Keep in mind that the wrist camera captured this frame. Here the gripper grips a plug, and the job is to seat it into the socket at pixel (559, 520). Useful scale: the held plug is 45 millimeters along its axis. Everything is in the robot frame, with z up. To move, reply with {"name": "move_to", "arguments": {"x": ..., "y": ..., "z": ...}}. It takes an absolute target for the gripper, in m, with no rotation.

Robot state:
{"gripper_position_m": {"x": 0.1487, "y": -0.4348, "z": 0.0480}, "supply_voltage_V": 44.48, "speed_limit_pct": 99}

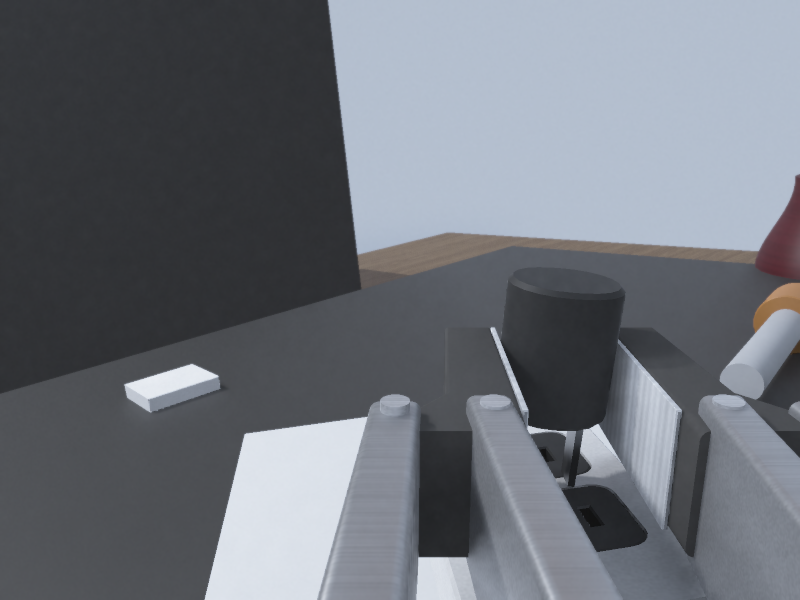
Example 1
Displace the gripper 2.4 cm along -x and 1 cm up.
{"name": "move_to", "arguments": {"x": 0.1247, "y": -0.4348, "z": 0.0580}}
